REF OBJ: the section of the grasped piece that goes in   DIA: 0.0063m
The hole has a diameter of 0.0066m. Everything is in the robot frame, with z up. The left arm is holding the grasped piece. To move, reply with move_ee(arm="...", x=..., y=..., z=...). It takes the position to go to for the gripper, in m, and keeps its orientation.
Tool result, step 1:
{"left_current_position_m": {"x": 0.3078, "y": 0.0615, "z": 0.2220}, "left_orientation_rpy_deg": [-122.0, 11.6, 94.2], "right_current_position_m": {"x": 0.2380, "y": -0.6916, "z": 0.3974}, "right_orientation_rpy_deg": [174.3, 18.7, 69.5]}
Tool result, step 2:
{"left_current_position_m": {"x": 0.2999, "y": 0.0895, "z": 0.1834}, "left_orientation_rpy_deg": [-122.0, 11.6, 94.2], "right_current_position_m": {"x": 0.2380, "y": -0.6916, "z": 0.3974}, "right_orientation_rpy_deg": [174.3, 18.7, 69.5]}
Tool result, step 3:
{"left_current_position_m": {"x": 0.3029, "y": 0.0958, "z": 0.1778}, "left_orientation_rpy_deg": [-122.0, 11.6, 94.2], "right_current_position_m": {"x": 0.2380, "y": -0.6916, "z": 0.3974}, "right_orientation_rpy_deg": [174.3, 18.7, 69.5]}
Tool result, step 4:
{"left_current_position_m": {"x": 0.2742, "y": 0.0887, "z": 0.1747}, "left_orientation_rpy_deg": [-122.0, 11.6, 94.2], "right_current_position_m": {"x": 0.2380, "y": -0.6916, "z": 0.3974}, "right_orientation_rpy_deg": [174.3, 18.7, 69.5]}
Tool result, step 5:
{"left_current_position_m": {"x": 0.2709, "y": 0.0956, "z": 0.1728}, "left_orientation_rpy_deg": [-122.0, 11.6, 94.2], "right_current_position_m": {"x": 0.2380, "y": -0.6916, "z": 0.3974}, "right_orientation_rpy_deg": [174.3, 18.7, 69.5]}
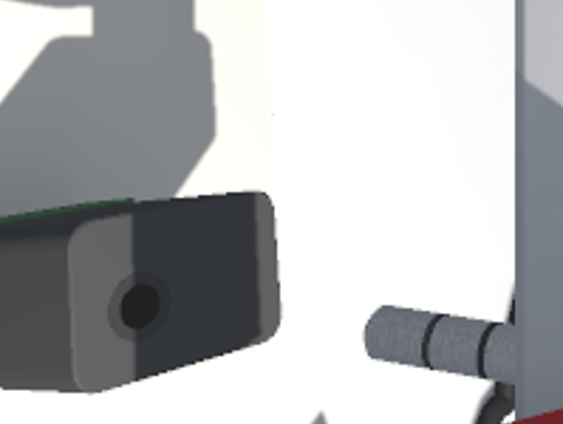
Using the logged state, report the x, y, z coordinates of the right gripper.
{"x": 0.2380, "y": -0.6916, "z": 0.3974}
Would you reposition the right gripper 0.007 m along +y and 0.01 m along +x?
move_ee(arm="right", x=0.2480, y=-0.6846, z=0.3974)
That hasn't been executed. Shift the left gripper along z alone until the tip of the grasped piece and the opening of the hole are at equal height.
move_ee(arm="left", x=0.2709, y=0.0956, z=0.1134)
